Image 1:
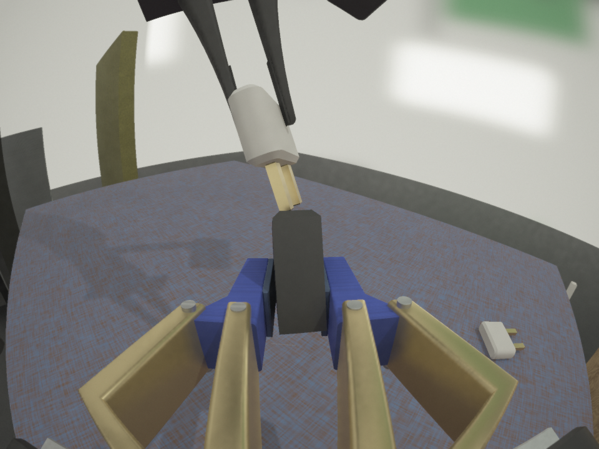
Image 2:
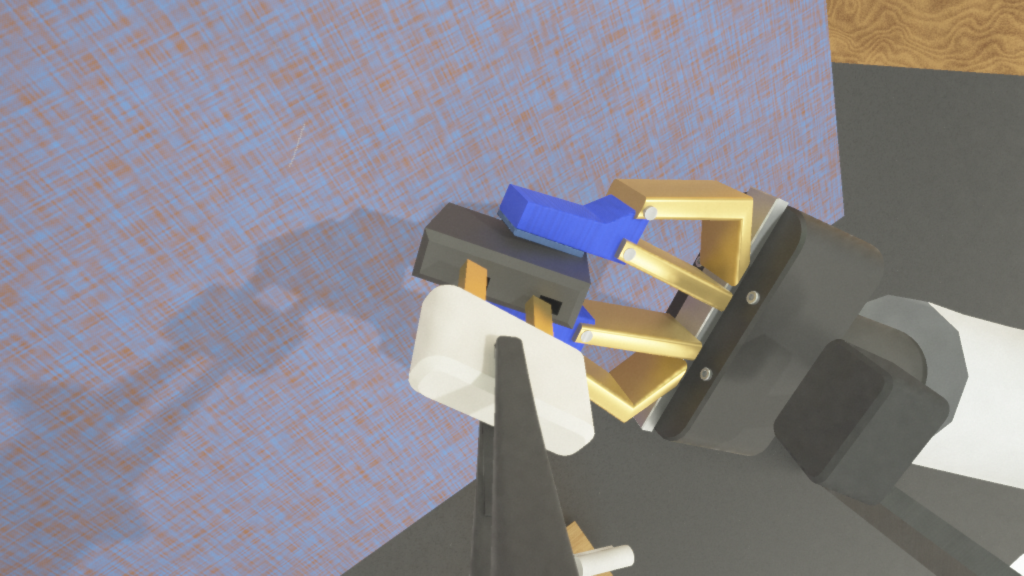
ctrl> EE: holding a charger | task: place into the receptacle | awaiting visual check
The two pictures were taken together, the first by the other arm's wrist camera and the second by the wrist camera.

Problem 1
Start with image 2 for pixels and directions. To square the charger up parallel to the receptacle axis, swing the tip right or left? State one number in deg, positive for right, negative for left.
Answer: +9

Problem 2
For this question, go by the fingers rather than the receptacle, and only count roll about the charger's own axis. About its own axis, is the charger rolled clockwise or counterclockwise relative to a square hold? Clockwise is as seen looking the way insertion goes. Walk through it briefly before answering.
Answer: Across its tip, its midline runs from [463, 262] to [546, 308]
Square in the fingers, that would run from [456, 278] to [555, 293]
So it's rolled about 24° clockwise
So: clockwise

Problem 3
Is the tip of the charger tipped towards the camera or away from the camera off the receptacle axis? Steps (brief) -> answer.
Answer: If it were straight, the charger would be seen about 20° from end-on
It's seen about 38° from end-on
Its rear end leans 38 - 20 = 18° away from the camera, so its tip points towards the camera
So: towards

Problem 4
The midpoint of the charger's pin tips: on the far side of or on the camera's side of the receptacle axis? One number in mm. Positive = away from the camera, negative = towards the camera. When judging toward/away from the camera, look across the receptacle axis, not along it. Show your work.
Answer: Image 2: tip at [506, 286], receptacle at [513, 293]
Image 1: tip at [292, 207], receptacle at [286, 216]
Let g be the gap along the axis, d the offset away from image 2's camera, and s the offset to the right in image 2
s ≈ -2.4 mm
In image 2 it looks -1.5 mm out along the axis: 0.35 g + 0.94 d + 0.02 s = -1.5
In image 1 it looks 3.5 mm out along the axis: 0.99 g + 0.02 d + 0.11 s = 3.5
Solving: g = 3.9 mm, d = -3.0 mm
So: -3.0

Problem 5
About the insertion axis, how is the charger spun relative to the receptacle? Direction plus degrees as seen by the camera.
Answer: CW 17°

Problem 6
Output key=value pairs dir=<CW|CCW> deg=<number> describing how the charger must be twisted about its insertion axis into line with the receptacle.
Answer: dir=CCW deg=17

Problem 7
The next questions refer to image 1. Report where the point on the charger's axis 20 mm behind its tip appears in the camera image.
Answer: [277, 160]

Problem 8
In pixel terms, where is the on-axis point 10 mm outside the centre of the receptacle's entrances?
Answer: [285, 191]

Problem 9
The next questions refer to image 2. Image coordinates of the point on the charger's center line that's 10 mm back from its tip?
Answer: [506, 309]

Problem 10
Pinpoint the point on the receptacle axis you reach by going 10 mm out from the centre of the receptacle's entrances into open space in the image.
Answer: [510, 305]

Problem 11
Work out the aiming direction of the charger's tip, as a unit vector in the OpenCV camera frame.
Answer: [0.00, -0.62, 0.79]

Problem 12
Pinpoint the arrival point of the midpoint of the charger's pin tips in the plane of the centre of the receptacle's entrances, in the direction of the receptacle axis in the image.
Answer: [507, 281]

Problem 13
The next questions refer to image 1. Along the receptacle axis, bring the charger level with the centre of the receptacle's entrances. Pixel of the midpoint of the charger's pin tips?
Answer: [293, 217]

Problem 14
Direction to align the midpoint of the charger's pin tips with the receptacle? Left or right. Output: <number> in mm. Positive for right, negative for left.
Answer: -2.6

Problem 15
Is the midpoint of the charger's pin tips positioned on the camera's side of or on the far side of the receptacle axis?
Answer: far side

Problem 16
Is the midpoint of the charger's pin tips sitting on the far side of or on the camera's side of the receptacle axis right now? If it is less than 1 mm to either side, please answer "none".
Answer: far side

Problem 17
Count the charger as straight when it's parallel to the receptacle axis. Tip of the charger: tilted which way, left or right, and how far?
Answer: 15° to the right

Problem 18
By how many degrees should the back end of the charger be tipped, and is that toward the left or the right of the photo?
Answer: 15°, toward the right.

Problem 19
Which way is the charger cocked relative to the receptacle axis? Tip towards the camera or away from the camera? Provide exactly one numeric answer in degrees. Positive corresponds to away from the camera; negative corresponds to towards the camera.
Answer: +12

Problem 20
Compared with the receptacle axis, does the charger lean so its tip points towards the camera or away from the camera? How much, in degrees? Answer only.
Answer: 12 degrees away
